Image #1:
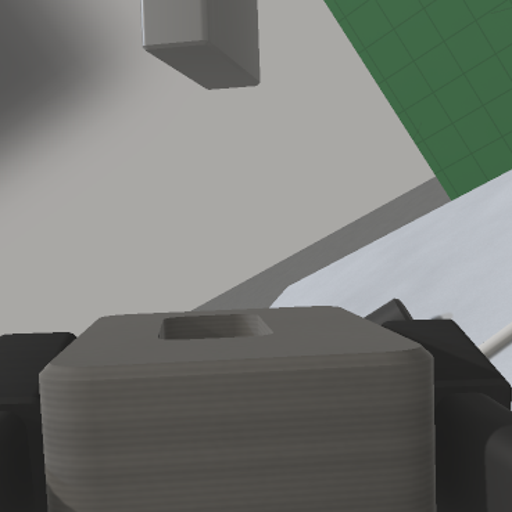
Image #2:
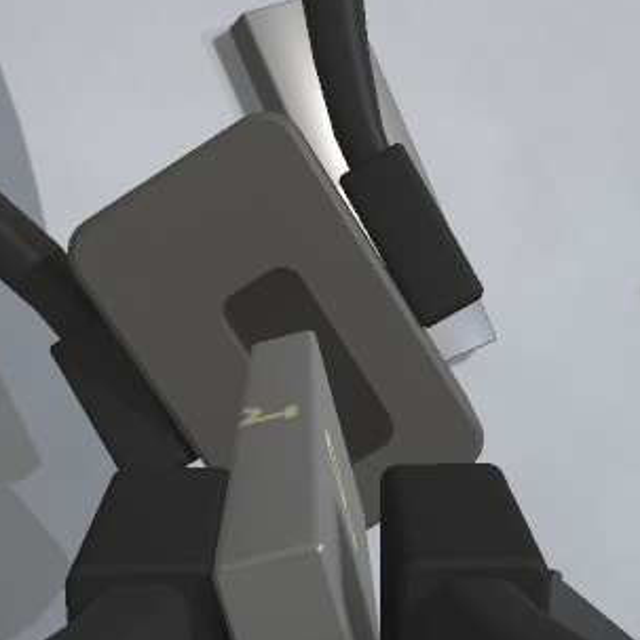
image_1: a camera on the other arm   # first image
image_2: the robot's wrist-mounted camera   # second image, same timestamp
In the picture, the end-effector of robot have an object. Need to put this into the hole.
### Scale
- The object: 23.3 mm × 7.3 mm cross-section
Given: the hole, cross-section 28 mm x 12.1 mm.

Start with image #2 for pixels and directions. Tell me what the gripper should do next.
Swing the object's tail end 2 degrees toward the top of the picture, pivoting on its tip. Turn it 18 degrees anticlockwise, as seen from its tail end. Shift the object 2.0 mm toward the top of the picture. Then slide it straight in.
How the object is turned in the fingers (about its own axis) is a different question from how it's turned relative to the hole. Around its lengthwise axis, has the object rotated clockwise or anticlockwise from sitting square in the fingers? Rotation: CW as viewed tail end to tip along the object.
anticlockwise
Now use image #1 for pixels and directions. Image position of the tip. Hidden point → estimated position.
(206, 69)
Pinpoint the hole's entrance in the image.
(213, 325)
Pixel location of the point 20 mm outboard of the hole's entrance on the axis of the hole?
(205, 150)
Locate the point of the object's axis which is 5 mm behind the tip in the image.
(204, 25)
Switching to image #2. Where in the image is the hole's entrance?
(308, 372)
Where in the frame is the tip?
(308, 434)
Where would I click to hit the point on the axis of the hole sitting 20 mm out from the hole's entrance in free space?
(305, 401)
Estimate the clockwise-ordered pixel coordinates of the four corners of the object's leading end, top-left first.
(249, 344), (313, 328), (365, 520), (304, 536)
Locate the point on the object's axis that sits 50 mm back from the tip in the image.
(311, 594)
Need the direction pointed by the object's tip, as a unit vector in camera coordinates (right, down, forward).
[-0.05, -0.28, 0.96]
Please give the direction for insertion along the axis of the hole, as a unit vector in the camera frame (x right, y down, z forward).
[-0.03, -0.24, 0.97]
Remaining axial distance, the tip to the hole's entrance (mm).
29.3 mm
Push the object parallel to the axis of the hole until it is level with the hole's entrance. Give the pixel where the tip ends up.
(311, 386)
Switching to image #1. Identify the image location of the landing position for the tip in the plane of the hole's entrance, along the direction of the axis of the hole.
(218, 323)
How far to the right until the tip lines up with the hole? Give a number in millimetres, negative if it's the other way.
-0.6
